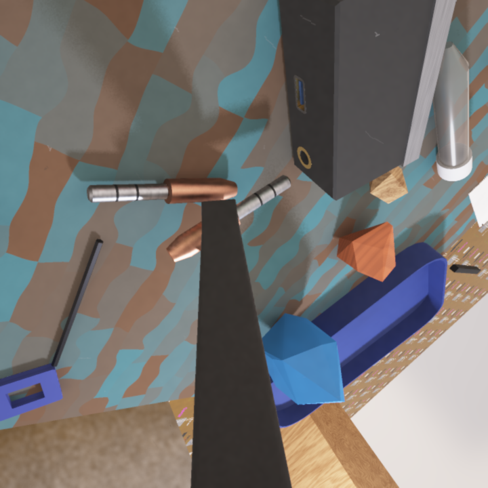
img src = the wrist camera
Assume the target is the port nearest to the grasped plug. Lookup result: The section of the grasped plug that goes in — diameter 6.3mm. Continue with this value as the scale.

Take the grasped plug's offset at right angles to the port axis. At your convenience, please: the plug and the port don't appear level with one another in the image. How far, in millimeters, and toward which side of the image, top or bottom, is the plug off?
Toward the bottom, 5.4 mm
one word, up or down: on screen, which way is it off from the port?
down
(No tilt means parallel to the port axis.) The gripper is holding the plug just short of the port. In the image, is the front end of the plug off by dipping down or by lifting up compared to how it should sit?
up
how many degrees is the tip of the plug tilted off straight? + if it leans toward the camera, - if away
-4°
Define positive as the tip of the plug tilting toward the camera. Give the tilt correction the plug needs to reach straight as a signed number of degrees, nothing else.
4
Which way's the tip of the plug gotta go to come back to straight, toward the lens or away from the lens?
Toward
